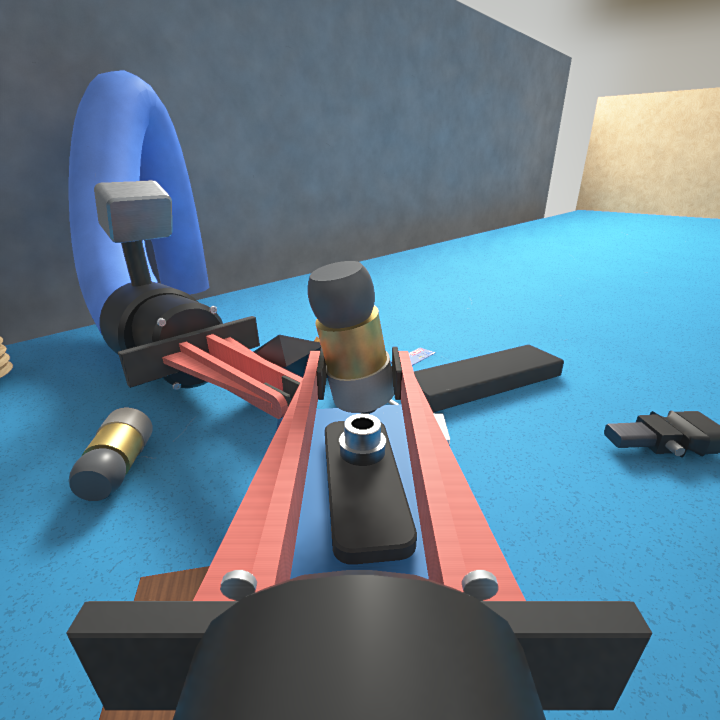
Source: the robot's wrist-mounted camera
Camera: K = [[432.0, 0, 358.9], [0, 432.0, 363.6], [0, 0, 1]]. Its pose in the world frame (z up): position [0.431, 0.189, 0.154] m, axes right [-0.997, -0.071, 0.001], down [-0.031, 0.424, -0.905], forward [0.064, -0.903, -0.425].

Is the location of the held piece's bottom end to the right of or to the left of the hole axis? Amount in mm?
right, 2 mm
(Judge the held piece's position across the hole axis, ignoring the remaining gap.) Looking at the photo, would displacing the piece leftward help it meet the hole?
Yes
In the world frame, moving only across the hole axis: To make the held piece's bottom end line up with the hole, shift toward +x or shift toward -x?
+x
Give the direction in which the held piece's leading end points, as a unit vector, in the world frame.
[-0.19, -0.11, -0.98]
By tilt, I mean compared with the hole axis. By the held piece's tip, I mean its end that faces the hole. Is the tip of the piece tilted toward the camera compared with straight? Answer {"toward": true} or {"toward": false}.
{"toward": false}
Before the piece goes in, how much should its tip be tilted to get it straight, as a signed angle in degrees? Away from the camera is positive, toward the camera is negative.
-6°
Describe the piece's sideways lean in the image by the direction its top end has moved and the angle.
Left, 11°
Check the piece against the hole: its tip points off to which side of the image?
Right
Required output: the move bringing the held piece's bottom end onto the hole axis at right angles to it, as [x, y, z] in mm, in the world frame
[2.0, 0.1, 0.0]
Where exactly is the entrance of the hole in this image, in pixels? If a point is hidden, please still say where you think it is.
(362, 423)
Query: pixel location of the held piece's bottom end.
(367, 407)
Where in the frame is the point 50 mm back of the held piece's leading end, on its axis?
(341, 295)
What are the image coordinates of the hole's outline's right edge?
(374, 423)
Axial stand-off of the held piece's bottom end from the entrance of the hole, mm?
8 mm
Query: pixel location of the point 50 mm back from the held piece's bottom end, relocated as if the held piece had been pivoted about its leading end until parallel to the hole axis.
(368, 288)
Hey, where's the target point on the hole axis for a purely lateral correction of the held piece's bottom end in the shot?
(362, 407)
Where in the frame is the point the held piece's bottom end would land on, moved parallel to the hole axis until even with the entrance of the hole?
(367, 423)
